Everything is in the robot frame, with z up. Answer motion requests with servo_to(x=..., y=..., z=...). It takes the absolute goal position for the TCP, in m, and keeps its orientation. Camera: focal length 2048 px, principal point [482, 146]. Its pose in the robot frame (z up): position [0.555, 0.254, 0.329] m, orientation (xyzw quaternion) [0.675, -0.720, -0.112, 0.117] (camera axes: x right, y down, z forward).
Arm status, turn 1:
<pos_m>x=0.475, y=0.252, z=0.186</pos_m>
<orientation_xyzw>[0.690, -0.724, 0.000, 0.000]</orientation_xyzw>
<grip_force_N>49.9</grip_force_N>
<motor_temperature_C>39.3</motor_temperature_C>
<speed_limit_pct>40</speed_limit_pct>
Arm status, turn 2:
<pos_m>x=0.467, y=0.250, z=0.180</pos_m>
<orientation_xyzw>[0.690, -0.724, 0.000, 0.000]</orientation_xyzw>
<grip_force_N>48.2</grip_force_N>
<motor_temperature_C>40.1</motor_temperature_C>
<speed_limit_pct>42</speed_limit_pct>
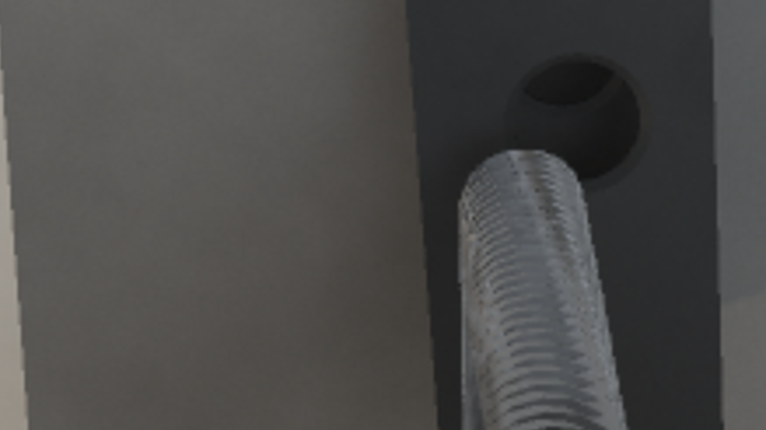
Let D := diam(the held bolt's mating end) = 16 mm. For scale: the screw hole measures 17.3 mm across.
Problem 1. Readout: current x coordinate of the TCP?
0.467 m
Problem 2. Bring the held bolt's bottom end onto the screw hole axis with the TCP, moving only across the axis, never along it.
servo_to(x=0.471, y=0.241, z=0.180)
